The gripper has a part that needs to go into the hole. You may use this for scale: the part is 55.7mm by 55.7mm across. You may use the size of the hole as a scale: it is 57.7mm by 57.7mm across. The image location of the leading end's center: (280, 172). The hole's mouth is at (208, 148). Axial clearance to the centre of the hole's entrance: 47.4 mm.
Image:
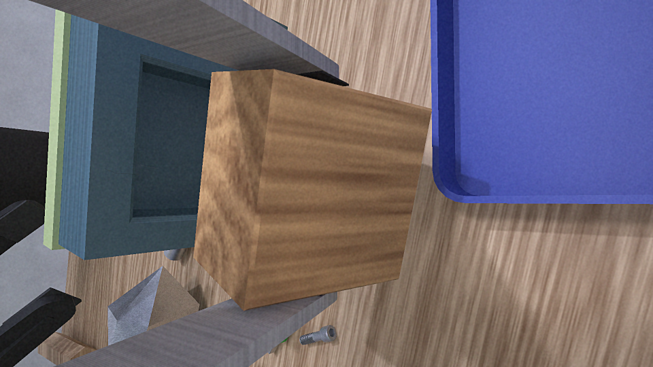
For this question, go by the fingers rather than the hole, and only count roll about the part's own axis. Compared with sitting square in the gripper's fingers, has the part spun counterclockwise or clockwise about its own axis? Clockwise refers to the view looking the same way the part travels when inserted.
clockwise
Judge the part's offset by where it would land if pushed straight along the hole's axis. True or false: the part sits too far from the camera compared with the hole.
False
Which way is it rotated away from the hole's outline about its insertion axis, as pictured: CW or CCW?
CCW
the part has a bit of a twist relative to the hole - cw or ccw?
ccw
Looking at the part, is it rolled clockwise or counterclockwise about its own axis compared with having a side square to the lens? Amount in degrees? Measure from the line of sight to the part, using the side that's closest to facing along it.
14° counterclockwise
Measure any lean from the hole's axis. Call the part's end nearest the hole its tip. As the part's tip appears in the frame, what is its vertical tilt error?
Tip tilted up
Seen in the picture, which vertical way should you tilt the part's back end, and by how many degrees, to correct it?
Up, 7°
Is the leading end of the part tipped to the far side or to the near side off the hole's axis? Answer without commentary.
far side
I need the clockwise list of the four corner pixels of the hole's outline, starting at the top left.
(145, 60), (264, 94), (254, 212), (135, 218)
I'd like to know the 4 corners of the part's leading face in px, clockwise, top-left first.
(213, 76), (351, 105), (329, 241), (195, 253)
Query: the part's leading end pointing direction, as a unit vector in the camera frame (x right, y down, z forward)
[-0.61, -0.22, 0.76]
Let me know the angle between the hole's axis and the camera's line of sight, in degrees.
34
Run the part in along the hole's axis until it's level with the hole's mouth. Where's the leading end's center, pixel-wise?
(202, 162)
